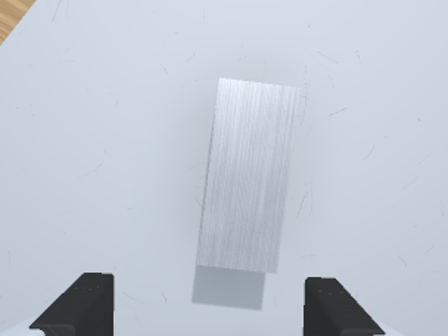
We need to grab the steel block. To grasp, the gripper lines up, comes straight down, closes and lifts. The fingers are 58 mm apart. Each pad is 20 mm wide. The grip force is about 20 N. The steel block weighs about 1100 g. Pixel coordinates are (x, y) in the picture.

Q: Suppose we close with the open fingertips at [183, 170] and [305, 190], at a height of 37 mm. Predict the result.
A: It's held firmly, and lifts cleanly.
